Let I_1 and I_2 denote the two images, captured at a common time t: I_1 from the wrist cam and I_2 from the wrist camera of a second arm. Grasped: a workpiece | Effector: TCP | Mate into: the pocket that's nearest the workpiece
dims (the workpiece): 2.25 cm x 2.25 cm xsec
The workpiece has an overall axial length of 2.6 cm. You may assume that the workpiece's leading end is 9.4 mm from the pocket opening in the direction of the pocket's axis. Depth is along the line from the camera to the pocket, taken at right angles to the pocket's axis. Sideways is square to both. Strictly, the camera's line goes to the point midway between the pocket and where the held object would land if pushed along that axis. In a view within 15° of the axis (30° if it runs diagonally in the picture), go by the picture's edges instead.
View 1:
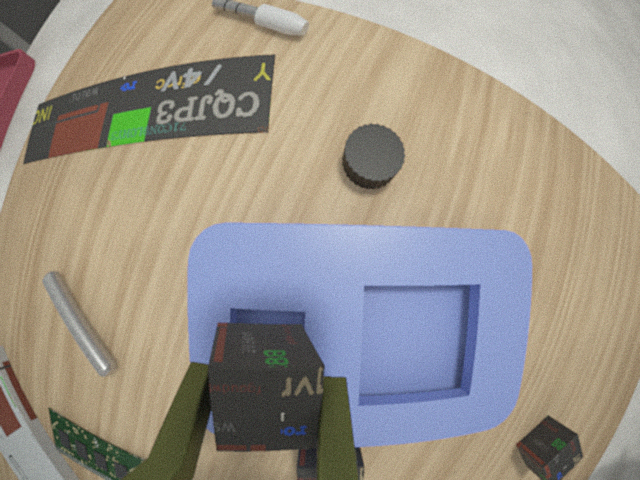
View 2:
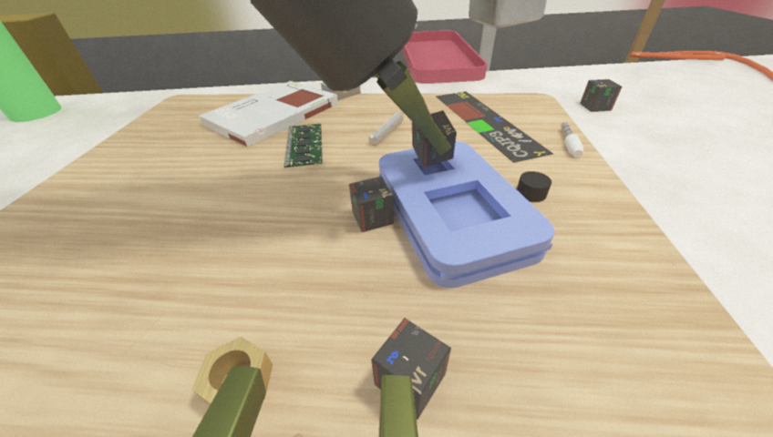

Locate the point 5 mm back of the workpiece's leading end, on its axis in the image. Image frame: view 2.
[432, 147]
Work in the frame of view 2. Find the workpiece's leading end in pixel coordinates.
[432, 152]
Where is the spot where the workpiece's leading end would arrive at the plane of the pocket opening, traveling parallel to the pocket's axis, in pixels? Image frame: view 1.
[265, 350]
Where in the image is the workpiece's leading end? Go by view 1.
[259, 360]
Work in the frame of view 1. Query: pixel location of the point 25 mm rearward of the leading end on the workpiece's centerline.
[267, 413]
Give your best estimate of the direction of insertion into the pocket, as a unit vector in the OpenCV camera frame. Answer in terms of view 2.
[0.03, 0.75, 0.66]
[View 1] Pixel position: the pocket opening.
[266, 346]
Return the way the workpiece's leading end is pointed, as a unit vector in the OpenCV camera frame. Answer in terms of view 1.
[-0.24, -0.07, 0.97]
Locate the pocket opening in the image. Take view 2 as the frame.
[433, 163]
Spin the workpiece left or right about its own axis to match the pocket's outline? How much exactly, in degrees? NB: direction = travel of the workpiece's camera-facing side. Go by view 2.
Right, 2°
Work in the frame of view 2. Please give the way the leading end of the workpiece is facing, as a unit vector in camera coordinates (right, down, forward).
[0.09, 0.53, 0.84]
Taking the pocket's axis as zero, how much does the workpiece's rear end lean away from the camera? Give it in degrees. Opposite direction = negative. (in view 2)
-16
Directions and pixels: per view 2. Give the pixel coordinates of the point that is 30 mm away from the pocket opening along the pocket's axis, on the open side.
[436, 125]
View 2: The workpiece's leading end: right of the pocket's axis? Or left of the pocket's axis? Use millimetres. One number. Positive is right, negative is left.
-1
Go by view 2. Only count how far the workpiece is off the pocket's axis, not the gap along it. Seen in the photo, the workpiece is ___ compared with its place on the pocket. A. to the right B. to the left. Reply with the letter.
B
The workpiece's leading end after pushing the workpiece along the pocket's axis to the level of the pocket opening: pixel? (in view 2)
[431, 163]
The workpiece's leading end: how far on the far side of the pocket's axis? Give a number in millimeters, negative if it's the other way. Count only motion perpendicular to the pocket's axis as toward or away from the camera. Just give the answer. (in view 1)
1
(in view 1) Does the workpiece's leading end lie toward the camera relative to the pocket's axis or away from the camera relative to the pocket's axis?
Away
